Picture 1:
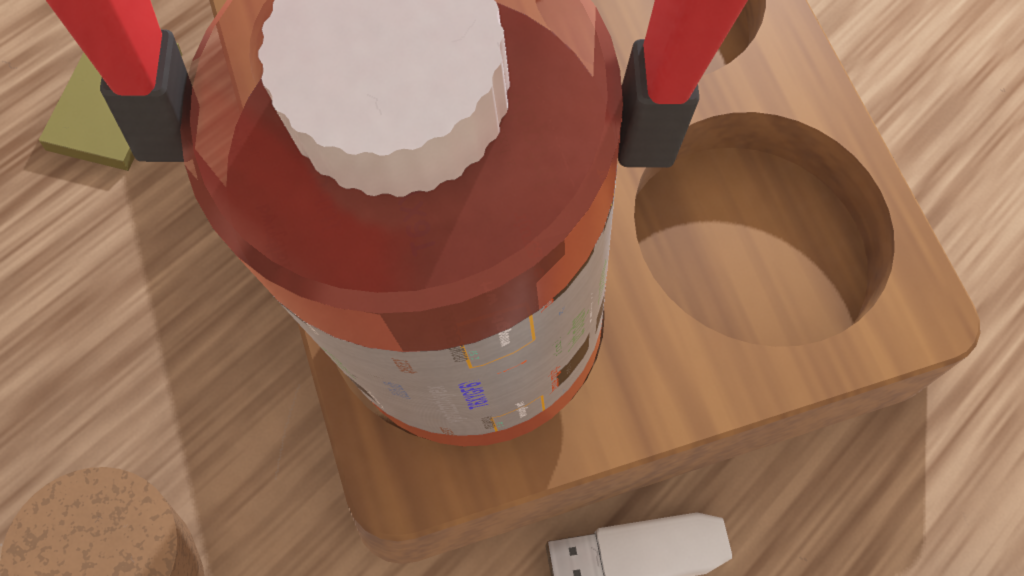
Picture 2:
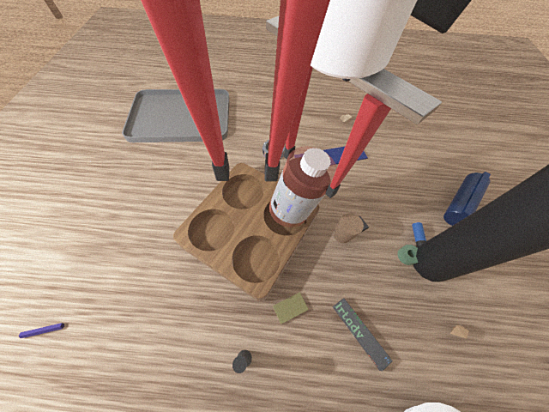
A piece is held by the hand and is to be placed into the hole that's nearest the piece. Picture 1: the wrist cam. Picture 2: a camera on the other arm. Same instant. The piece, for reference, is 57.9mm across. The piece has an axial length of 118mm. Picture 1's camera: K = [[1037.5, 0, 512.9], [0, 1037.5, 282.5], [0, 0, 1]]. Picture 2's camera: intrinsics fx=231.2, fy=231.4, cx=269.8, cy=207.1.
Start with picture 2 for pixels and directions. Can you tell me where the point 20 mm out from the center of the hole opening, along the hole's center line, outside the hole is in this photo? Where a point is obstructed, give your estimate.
[286, 208]
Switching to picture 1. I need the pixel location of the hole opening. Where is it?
[466, 308]
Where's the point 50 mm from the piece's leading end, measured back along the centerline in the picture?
[447, 242]
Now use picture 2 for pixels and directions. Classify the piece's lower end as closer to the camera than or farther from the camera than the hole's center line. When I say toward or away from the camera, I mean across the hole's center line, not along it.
Farther
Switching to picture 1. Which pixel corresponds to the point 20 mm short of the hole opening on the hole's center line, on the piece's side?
[468, 272]
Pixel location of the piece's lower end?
[472, 319]
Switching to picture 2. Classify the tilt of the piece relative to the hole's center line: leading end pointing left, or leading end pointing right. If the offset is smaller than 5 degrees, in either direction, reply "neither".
Left
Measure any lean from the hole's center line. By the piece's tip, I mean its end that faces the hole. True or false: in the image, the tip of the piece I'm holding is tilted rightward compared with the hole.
False
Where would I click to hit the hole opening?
[285, 215]
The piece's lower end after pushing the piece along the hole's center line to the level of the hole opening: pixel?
[287, 212]
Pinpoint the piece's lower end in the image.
[288, 209]
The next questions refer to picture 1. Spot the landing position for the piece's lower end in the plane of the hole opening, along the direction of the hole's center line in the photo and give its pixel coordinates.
[471, 332]
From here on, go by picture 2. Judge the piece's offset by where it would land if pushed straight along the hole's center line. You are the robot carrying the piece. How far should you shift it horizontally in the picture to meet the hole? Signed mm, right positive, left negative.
-3 mm
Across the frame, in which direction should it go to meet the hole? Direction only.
left
